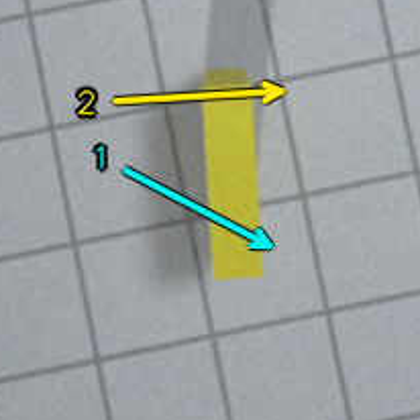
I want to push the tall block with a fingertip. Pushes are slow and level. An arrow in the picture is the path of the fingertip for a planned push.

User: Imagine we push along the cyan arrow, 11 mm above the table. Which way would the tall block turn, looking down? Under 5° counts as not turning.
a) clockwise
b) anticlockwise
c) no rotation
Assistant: b

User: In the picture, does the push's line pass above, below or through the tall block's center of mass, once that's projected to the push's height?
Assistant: Below it

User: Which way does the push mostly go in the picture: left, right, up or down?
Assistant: right

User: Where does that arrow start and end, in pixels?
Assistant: From (126, 170) to (269, 245)
